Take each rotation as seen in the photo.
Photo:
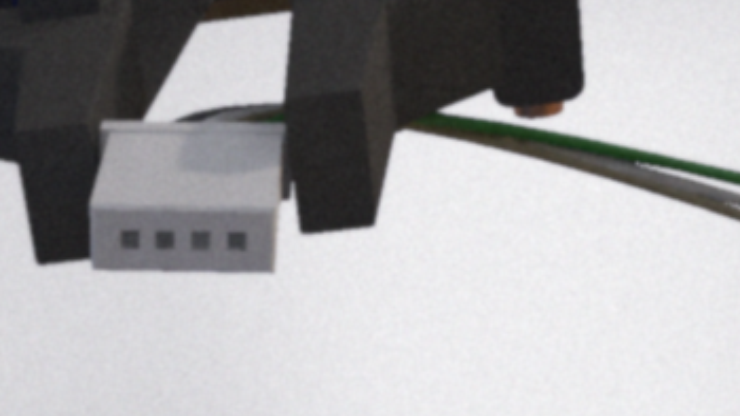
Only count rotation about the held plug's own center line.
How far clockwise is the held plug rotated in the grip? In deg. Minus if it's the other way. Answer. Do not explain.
+8

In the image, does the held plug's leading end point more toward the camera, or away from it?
toward
